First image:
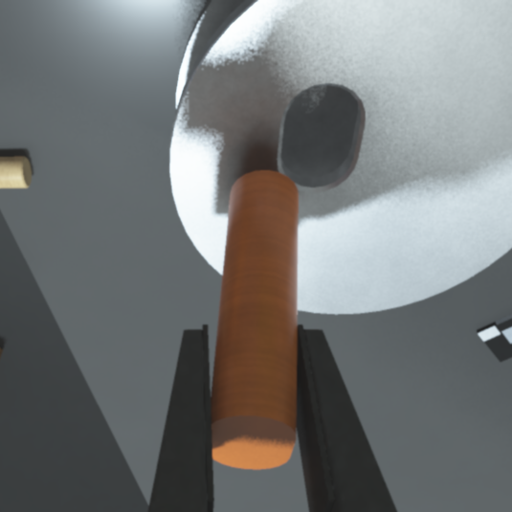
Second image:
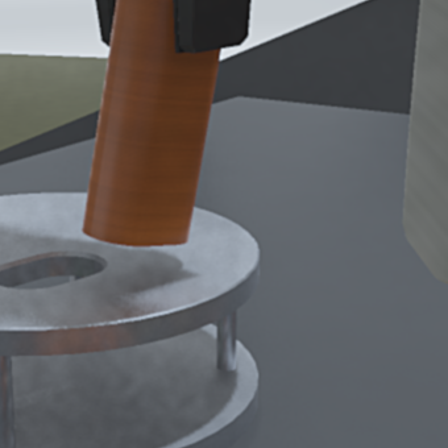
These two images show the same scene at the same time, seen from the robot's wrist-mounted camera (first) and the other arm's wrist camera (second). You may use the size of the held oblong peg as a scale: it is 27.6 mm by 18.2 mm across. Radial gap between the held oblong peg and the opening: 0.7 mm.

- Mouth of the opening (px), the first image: (320, 141)
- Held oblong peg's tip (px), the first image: (262, 209)
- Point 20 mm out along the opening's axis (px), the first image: (328, 183)
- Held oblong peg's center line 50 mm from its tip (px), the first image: (254, 366)
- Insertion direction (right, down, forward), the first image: [0.05, -0.73, 0.68]
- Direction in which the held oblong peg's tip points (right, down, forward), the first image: [0.11, -0.84, 0.54]
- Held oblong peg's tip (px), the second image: (135, 235)
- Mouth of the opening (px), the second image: (47, 269)
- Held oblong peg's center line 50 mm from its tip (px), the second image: (169, 23)
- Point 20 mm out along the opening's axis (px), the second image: (44, 189)
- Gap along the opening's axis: 8.4 mm
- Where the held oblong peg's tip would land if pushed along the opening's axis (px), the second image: (136, 268)
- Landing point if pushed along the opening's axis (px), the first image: (261, 192)
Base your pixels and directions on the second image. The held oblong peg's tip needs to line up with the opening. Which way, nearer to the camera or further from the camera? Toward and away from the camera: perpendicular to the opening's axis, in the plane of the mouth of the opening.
Further
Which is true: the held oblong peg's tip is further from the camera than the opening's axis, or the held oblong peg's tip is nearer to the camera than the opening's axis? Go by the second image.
Nearer
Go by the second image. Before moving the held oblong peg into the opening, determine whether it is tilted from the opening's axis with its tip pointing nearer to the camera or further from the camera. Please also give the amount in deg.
Nearer, 4°
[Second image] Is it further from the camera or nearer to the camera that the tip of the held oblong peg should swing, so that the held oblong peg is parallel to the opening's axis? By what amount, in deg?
Further, 4°
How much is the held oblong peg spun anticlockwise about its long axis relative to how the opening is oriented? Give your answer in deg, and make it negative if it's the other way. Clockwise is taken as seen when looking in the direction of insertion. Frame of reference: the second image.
-1
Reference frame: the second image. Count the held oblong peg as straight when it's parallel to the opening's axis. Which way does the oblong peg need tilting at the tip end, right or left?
Right
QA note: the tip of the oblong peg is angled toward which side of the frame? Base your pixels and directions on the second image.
Left
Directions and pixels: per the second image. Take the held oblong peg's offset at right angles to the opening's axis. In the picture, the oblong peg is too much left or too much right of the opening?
Too much right
